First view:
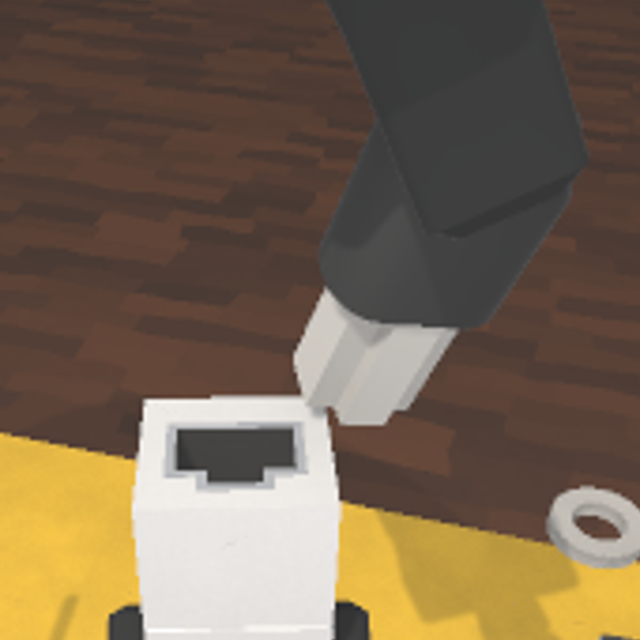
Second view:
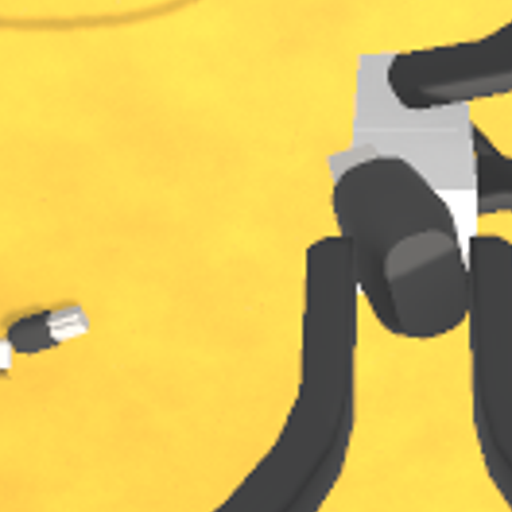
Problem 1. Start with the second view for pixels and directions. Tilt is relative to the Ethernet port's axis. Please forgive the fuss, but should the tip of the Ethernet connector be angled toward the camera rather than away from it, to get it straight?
Yes
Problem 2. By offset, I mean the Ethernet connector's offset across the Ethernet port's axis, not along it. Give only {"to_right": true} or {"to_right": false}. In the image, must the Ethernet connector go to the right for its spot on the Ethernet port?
{"to_right": true}
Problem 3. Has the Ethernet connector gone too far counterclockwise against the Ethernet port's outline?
Yes
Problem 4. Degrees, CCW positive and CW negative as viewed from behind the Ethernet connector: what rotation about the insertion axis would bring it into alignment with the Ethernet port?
-11°
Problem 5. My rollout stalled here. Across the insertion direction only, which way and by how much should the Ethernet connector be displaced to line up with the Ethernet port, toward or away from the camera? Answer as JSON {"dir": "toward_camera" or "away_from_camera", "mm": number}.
{"dir": "away_from_camera", "mm": 11.9}
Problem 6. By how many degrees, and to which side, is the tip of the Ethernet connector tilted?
15° to the left
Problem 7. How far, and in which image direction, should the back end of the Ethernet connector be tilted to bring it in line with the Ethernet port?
15° to the left
